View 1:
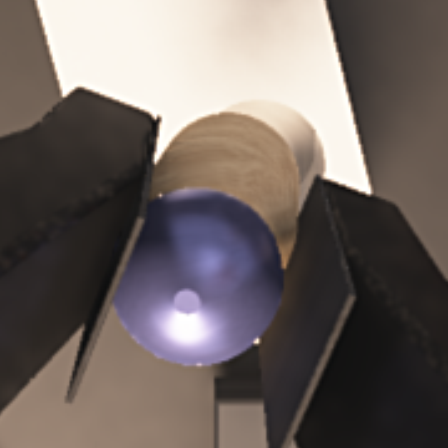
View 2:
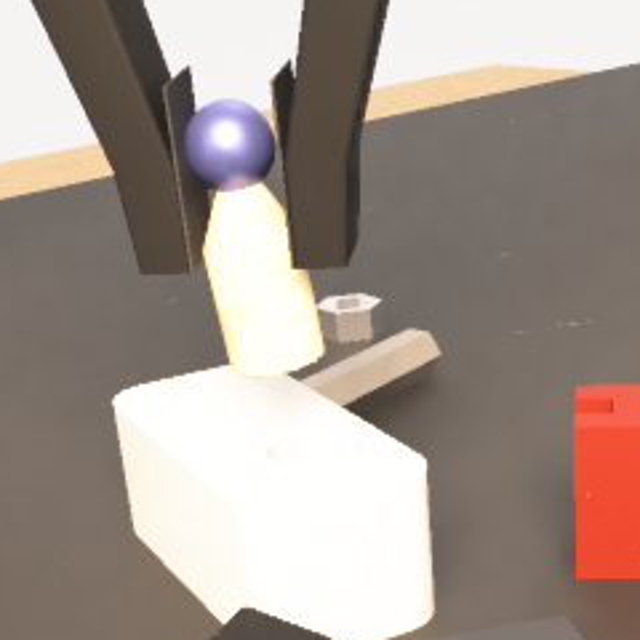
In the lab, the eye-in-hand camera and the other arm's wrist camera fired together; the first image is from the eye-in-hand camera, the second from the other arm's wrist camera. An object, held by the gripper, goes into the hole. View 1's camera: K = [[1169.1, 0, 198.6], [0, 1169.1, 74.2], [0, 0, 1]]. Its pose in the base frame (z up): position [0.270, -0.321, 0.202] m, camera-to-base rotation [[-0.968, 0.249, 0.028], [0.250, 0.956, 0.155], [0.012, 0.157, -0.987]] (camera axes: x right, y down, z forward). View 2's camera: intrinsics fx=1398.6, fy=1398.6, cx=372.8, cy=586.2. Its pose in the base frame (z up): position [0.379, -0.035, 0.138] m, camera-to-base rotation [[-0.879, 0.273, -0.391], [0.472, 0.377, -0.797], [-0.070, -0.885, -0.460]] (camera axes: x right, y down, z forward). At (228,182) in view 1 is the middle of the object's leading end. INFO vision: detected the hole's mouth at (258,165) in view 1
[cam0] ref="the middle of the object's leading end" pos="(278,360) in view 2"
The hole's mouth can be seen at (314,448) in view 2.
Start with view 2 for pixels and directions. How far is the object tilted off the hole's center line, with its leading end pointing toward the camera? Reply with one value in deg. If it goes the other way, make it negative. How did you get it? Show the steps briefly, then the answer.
If it were straight, the object would be seen about 72° from end-on
It's seen about 73° from end-on
Its rear end leans 73 - 72 = 1° away from the camera, so its leading end points toward the camera
=> +1

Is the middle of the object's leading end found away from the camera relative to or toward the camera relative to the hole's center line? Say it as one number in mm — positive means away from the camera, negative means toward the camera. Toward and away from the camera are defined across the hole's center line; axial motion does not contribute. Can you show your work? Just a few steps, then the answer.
View 2: leading end at (278,360), hole at (314,448)
View 1: leading end at (228,182), hole at (258,165)
Let g be the gap along the axis, d the offset away from view 2's camera, and s the offset to the right in view 2
s ≈ -5.5 mm
In view 2 it looks 18.0 mm out along the axis: 0.93 g + 0.37 d = 18.0
In view 1 it looks 1.1 mm out along the axis: 0.24 g - 0.89 d + 0.39 s = 1.1
Solving: g = 18.8 mm, d = 1.4 mm
=> +1.4

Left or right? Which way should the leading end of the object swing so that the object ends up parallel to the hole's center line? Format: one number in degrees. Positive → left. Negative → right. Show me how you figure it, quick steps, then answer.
Leading end at (278,360)
50 mm back along its center line: (219,101)
If it were straight, that would be at (250,97)
The difference has a component of 31.5 px left
At about 5.49 px/mm, that's 31.5 / 5.49 = 5.7 mm
Its rear end leans asin(5.7 / 50) = 7° that way, so its leading end points right
=> +7

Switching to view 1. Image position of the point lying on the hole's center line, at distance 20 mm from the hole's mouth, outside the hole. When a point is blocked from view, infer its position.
(267,201)

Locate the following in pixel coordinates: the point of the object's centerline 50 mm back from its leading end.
(187,301)

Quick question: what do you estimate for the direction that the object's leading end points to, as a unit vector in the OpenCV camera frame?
[0.10, -0.13, 0.99]

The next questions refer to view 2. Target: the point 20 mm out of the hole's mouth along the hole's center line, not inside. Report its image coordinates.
(305,354)

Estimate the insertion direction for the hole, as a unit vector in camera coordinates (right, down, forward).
[0.07, 0.88, 0.46]

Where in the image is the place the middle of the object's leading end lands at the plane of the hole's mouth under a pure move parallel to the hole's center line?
(287,448)

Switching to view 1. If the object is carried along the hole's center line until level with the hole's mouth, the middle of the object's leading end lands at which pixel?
(223,150)

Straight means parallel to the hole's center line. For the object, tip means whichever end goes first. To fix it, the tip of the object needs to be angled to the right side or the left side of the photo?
It needs to be angled to the left side.

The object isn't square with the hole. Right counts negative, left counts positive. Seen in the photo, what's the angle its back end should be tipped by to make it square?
-6°

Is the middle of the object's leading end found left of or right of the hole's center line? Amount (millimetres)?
Left, 5.2 mm

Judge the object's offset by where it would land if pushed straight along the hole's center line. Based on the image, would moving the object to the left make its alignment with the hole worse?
Yes
